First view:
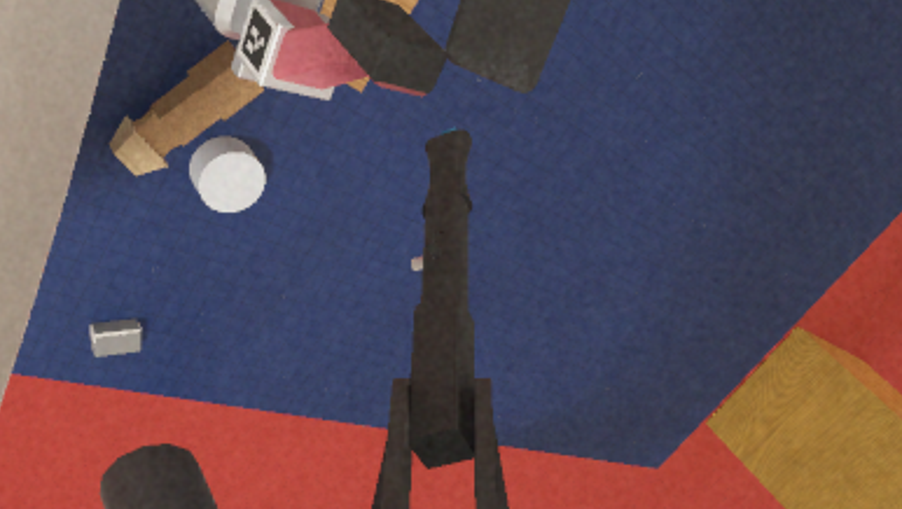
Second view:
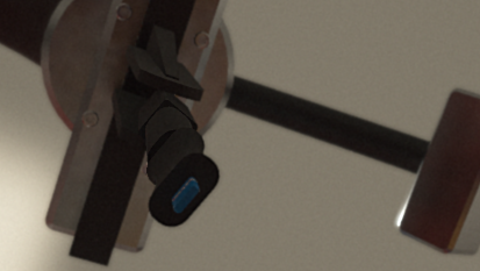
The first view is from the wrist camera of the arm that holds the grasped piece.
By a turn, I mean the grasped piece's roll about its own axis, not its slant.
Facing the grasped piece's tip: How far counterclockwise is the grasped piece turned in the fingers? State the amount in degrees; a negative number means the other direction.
-22

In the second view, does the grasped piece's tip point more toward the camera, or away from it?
toward

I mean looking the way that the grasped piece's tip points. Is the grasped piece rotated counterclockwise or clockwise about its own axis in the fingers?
counterclockwise

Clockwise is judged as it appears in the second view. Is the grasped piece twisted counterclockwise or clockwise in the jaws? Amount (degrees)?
22° clockwise
